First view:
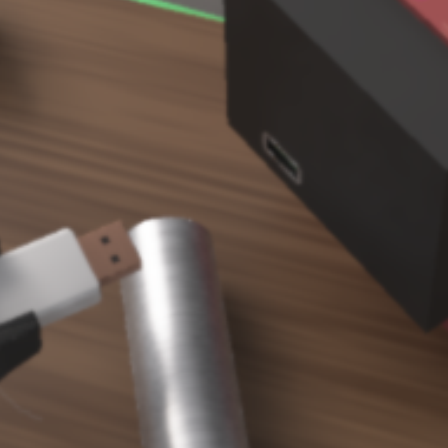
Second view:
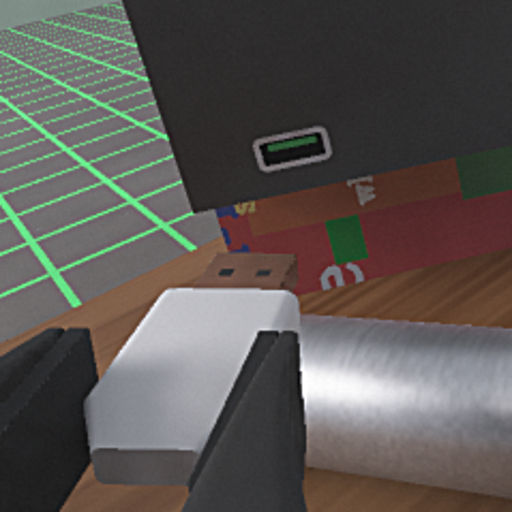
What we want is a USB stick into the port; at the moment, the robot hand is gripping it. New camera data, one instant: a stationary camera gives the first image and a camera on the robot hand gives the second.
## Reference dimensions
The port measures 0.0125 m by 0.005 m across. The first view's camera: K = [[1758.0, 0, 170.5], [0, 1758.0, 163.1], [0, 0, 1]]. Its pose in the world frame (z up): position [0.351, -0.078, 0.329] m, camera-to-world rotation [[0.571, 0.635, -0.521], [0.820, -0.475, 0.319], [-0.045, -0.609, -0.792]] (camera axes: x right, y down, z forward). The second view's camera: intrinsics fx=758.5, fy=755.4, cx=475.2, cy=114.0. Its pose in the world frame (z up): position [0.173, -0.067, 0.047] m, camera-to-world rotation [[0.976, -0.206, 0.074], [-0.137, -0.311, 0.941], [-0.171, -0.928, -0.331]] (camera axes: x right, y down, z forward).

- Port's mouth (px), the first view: [281, 158]
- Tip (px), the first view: [132, 244]
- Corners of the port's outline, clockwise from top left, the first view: [266, 135], [297, 168], [297, 181], [266, 148]
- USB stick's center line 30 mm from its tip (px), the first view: [13, 294]
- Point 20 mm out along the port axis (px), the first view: [213, 198]
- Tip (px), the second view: [257, 265]
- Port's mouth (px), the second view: [292, 149]
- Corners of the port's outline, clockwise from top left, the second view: [258, 144], [320, 131], [326, 153], [265, 166]
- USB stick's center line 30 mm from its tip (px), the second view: [181, 405]
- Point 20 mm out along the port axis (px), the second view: [282, 189]
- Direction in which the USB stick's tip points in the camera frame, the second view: [0.01, -0.33, 0.94]
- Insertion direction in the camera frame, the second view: [-0.14, -0.31, 0.94]
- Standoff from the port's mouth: 42 mm
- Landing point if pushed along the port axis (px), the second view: [285, 161]
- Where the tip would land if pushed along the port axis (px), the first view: [276, 158]
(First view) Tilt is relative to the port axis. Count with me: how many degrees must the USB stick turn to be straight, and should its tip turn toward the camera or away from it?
4.2 degrees, away from the camera.
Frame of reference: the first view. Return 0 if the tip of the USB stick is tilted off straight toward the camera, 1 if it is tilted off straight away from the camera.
0
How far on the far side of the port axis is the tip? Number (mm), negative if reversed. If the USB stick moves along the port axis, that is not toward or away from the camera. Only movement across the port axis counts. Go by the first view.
3
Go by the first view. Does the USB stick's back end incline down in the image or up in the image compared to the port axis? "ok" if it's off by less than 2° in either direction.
Up
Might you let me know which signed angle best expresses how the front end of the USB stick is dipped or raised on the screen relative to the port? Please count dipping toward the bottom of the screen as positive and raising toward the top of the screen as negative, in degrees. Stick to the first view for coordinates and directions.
+7.6°
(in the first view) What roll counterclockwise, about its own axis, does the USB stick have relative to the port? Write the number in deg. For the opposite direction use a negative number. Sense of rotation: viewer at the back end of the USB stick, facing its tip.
-10.5
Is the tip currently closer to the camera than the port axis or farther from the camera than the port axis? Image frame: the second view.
Farther
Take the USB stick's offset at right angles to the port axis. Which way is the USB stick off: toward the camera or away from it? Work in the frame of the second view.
Away from the camera, 3 mm.
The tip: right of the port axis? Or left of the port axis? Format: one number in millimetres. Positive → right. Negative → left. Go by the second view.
-1
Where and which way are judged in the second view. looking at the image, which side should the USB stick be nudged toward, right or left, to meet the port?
right
